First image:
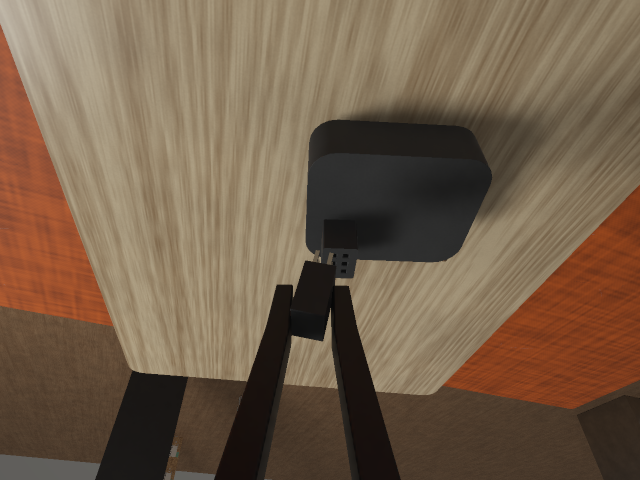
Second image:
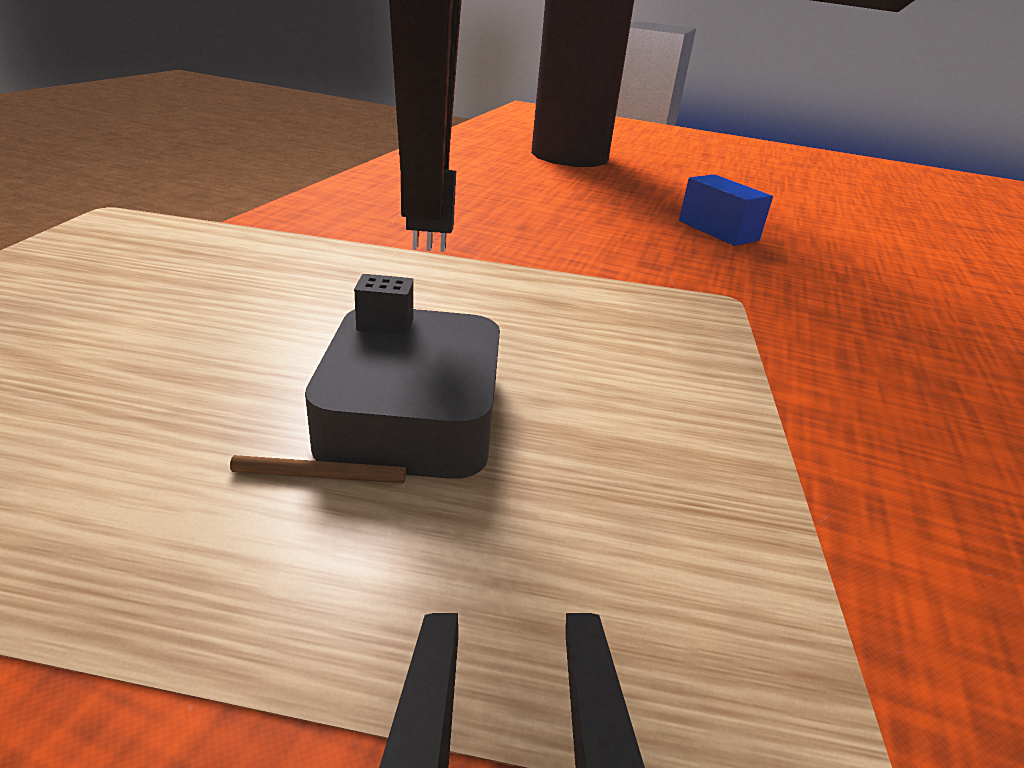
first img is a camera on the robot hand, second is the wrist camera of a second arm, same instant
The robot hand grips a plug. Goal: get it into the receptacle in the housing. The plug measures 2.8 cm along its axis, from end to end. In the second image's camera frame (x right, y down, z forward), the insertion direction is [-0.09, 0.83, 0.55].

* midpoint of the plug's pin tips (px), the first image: (324,261)
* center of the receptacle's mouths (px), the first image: (338,263)
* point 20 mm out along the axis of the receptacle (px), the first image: (340,303)
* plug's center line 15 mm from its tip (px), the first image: (315,294)
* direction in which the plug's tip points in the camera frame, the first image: [0.20, -0.71, 0.67]
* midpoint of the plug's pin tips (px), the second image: (429,249)
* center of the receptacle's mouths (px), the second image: (384,283)
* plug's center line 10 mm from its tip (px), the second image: (430,221)
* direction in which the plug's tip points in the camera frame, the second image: [-0.08, 0.93, 0.37]
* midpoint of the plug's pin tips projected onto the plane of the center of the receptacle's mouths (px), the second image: (428,279)
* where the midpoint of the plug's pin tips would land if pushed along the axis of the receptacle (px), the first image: (324,238)

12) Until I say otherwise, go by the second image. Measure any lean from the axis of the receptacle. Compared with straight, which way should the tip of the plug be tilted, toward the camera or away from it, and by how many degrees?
Away from the camera, 11°

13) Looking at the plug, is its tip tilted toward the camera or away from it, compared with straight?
toward

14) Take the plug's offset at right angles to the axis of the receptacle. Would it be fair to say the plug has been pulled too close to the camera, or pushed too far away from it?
pushed

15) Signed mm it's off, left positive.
-16.5 mm

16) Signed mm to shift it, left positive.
16.5 mm
